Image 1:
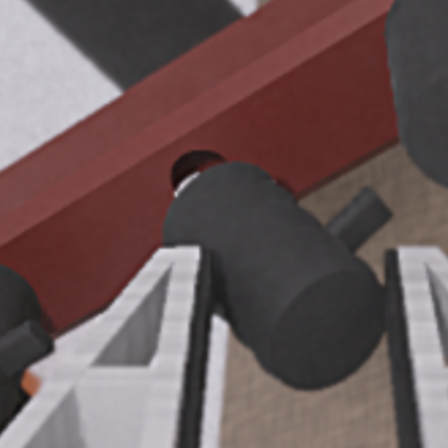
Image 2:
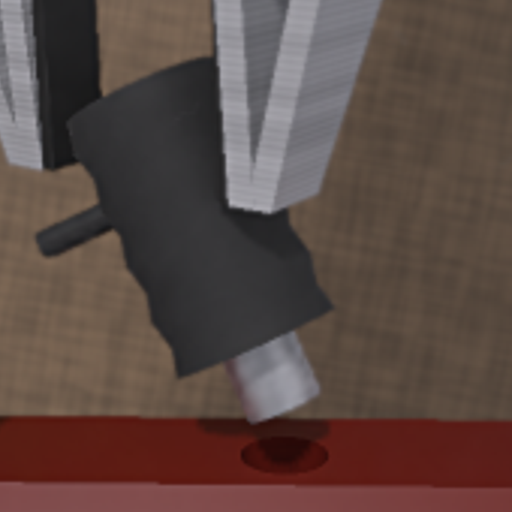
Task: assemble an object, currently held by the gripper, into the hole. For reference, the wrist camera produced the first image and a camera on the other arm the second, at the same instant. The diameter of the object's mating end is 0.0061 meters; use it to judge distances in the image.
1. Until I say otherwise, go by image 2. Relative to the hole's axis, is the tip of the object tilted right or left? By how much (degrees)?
Right, 25°
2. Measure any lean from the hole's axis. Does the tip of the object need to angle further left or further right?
Further left
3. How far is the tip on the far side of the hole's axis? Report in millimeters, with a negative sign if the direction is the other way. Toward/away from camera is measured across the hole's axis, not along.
0
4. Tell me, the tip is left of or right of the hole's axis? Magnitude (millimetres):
0 mm
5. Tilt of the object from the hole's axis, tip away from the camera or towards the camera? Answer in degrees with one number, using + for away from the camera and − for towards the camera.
-17
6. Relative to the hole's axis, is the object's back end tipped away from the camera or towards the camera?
Away
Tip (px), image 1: x=198, y=197
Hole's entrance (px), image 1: x=202, y=177
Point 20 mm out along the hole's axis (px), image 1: x=189, y=287
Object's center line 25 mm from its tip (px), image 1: x=321, y=322
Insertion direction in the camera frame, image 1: [0.02, -0.46, 0.89]
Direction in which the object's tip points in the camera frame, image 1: [-0.48, -0.39, 0.79]
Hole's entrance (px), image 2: x=284, y=454
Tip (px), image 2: x=285, y=407
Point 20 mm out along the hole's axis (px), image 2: x=286, y=207
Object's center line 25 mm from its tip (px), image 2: x=150, y=110
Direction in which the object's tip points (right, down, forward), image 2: [0.41, 0.91, 0.06]
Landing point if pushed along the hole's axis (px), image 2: x=285, y=455
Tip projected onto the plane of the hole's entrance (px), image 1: x=201, y=177
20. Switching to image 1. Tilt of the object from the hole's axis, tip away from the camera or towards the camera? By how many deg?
Away, 5°
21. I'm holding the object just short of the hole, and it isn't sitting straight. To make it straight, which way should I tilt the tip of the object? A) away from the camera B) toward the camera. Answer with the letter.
B
